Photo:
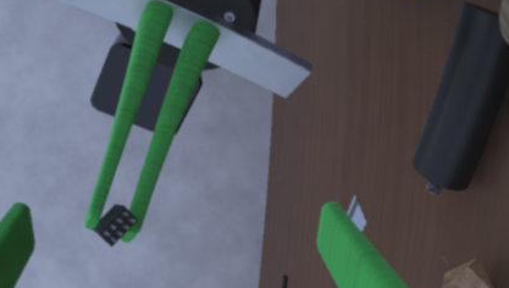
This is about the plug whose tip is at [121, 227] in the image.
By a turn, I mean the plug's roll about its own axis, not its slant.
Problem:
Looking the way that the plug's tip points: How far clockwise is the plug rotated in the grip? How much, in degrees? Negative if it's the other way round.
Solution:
-24
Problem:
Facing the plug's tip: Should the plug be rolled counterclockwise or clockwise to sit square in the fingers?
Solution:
counterclockwise
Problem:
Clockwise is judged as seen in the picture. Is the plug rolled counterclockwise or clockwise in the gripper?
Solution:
clockwise
